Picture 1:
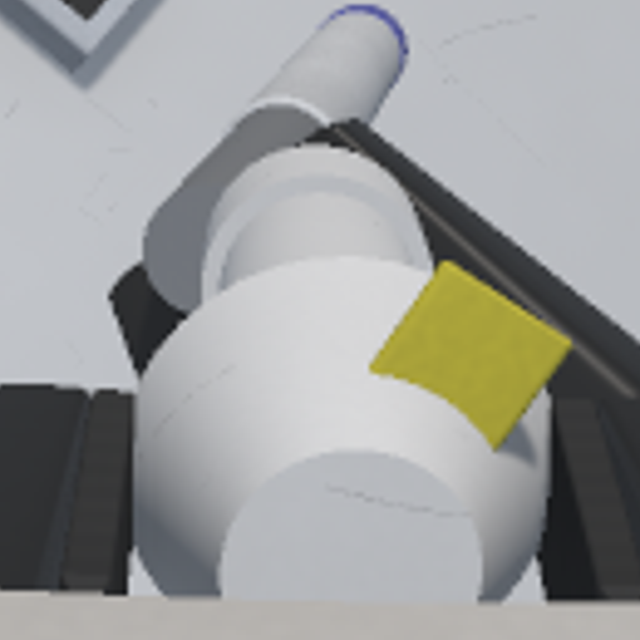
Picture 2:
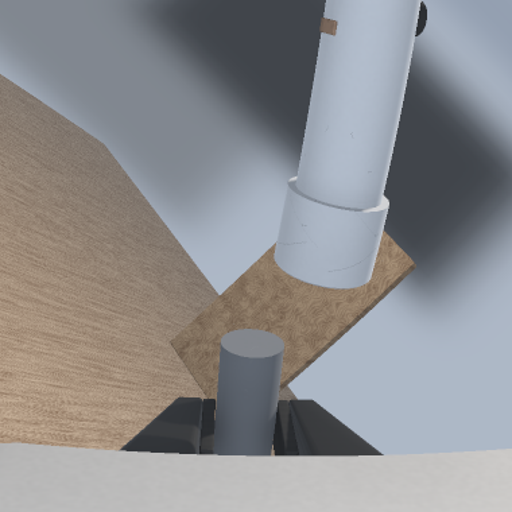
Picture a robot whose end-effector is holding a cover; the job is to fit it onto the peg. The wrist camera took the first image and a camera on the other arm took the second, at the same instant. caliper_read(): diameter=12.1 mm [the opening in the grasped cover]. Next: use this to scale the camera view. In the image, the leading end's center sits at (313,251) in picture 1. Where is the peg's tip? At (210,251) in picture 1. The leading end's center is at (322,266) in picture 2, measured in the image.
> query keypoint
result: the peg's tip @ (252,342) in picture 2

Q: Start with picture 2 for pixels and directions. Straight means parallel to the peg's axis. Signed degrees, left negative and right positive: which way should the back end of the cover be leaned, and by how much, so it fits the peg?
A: -6.1°
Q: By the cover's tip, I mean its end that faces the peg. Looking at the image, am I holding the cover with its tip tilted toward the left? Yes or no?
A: Yes
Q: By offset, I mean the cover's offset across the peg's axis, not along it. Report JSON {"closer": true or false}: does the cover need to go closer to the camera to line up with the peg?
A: {"closer": false}
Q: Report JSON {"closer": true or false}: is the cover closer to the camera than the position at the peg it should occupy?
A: {"closer": true}
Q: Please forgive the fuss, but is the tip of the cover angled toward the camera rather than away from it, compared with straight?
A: No
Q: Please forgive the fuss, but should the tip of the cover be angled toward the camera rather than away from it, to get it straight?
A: Yes
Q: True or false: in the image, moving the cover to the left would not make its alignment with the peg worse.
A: True
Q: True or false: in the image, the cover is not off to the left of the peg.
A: True
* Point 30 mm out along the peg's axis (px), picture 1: (148,331)
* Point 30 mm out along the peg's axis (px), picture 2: (264,179)
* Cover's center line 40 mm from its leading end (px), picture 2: (369,24)
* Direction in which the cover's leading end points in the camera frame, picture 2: [-0.10, 0.91, 0.39]
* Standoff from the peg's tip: 17 mm
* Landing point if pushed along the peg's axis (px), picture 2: (312,354)
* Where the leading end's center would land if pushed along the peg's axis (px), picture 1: (334,213)
